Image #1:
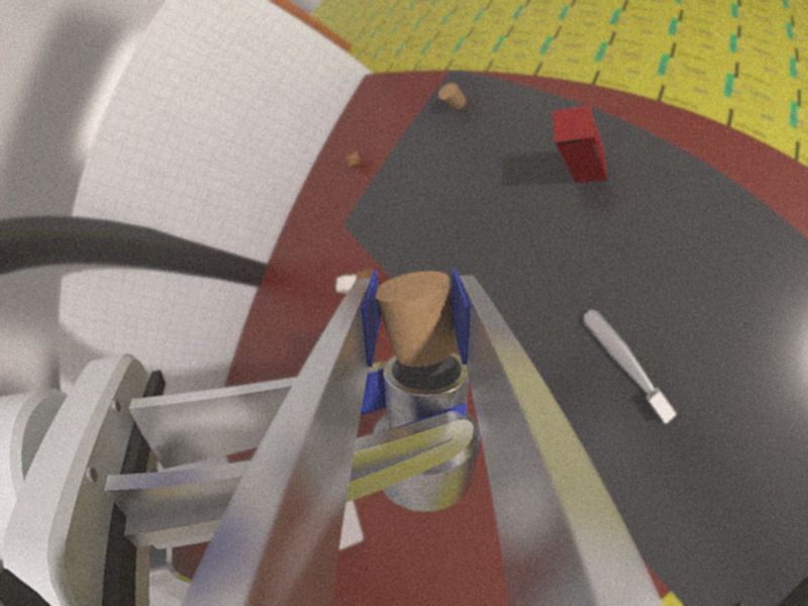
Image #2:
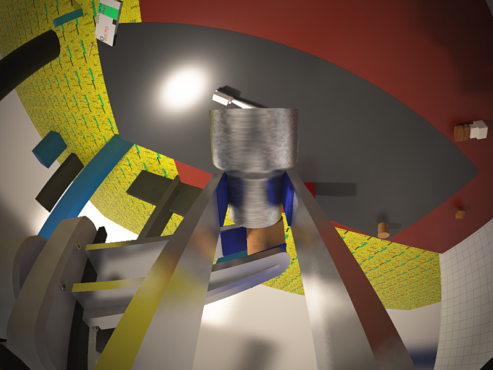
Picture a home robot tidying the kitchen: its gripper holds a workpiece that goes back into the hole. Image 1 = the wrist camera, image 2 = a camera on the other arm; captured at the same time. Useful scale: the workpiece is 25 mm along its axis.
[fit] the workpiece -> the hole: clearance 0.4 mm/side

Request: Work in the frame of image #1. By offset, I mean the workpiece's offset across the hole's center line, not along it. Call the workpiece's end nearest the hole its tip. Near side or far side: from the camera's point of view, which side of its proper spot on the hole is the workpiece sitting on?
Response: Far side
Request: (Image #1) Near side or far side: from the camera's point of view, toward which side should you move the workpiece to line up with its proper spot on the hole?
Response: Near side
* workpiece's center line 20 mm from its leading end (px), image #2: (266, 247)
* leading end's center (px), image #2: (264, 218)
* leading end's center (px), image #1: (425, 348)
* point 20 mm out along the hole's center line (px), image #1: (426, 317)
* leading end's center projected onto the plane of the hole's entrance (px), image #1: (425, 358)
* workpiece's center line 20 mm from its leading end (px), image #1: (414, 298)
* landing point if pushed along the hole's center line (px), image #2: (264, 212)
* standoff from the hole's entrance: 4.4 mm
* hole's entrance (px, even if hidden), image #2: (255, 214)
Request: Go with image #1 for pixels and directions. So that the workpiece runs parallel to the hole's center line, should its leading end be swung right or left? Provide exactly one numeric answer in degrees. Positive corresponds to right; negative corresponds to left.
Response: -10.3
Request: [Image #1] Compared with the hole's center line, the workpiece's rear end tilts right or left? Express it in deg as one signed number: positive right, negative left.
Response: -10.3
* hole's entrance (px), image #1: (426, 368)
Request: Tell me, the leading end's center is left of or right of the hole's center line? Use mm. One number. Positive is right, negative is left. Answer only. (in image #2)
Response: 5.4
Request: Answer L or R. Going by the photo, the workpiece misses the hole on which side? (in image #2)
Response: R
